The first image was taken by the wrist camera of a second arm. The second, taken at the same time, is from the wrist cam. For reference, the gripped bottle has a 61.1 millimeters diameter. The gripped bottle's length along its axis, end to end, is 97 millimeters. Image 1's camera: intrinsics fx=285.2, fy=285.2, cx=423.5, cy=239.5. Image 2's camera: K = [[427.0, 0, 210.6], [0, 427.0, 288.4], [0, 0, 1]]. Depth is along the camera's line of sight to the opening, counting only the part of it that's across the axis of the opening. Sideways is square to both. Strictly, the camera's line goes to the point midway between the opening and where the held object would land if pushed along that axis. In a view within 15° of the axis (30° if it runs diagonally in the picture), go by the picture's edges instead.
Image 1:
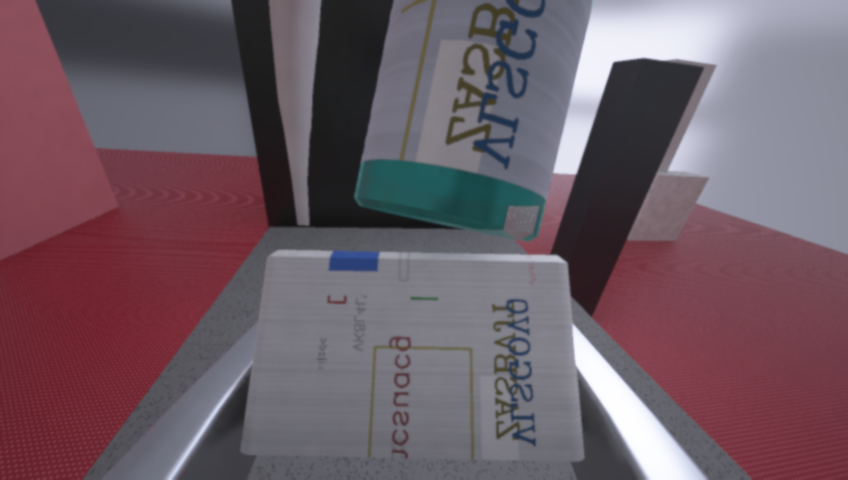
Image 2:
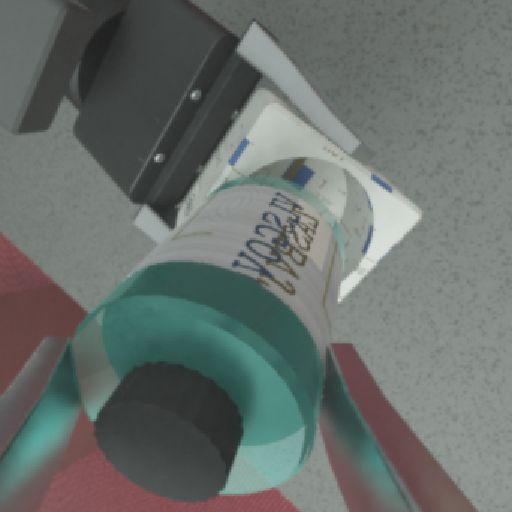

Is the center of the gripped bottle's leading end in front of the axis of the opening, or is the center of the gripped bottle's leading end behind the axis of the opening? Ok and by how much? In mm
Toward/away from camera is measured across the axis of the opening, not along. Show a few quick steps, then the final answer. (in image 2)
Image 2: leading end at (263, 251), opening at (294, 235)
Image 1: leading end at (443, 223), opening at (419, 270)
Let g be the gap along the axis, d the offset away from image 2's camera, and s the offset to the right in image 2
s ≈ -13.4 mm
In image 2 it looks 1.1 mm out along the axis: 0.45 g + 0.89 d + 0.07 s = 1.1
In image 1 it looks 16.0 mm out along the axis: 0.99 g - 0.09 d - 0.07 s = 16.0
Solving: g = 14.7 mm, d = -5.2 mm
Answer: 5.2 mm in front
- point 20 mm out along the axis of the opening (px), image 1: (421, 218)
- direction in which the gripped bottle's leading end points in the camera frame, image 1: [-0.21, 0.98, 0.05]
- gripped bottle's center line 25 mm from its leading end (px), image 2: (247, 283)
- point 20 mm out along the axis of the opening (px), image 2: (303, 257)
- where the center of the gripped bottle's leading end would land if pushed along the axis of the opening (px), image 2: (260, 235)
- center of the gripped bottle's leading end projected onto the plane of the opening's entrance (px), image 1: (442, 266)
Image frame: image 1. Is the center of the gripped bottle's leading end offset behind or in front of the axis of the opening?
in front
